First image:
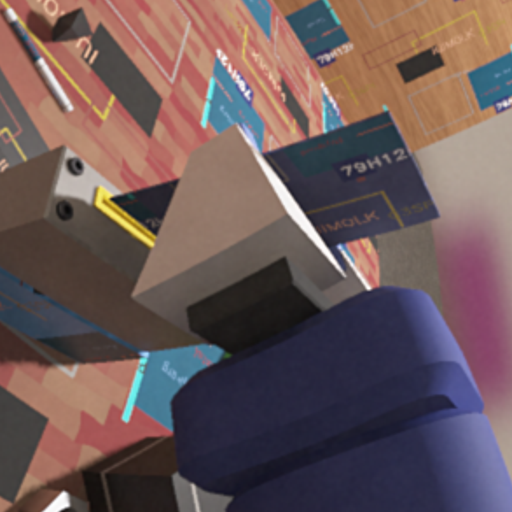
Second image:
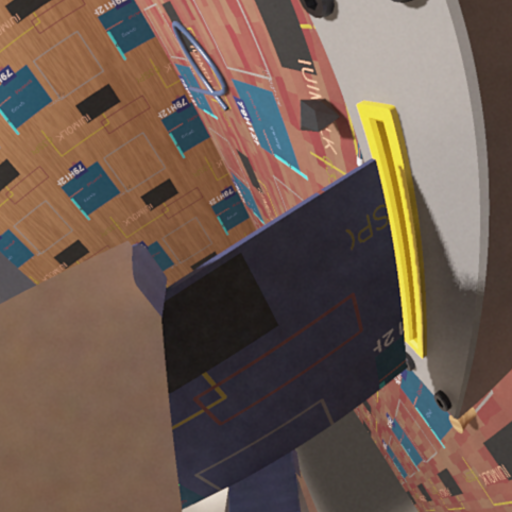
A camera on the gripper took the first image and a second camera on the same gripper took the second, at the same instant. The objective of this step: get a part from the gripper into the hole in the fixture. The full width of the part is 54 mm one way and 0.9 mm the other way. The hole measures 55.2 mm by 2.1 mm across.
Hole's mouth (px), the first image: (155, 240)
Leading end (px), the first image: (159, 239)
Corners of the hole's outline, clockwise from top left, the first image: (104, 197), (199, 270), (198, 275), (103, 202)
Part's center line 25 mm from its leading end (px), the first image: (225, 224)
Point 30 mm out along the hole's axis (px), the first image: (232, 217)
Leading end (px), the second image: (399, 290)
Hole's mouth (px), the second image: (405, 261)
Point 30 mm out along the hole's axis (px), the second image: (273, 349)
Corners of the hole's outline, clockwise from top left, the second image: (372, 123), (381, 126), (416, 345), (410, 340)
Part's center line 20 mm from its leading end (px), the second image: (315, 352)
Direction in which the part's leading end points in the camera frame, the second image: [0.84, -0.54, 0.01]
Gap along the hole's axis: 4.1 mm
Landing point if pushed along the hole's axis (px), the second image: (415, 278)
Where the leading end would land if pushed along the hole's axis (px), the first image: (149, 241)
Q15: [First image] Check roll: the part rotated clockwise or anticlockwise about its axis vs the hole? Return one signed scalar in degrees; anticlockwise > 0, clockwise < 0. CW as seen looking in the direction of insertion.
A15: 1
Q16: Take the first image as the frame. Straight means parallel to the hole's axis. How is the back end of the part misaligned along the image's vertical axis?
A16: Tilted down
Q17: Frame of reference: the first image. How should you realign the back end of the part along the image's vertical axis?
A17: Tilt it up
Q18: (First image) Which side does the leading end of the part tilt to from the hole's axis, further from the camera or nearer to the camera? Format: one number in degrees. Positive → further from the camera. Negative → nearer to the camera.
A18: 1
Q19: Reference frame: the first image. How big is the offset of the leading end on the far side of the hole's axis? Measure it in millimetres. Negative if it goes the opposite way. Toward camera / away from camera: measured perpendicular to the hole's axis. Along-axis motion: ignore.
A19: -3.9
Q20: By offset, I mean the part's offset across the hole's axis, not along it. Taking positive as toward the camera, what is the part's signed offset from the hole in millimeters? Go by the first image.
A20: +3.9 mm
